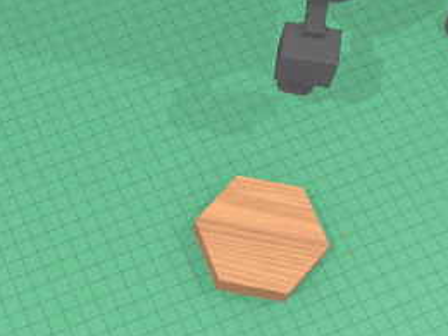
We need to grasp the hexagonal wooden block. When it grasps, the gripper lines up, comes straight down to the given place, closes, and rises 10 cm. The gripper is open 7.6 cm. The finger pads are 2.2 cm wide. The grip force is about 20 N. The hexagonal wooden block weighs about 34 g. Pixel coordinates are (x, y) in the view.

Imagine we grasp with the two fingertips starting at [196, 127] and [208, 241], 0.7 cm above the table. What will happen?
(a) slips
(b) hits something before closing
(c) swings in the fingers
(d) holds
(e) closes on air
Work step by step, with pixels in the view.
Way in: a finger hits the hexagonal wooden block at [228, 237].
Answer: b
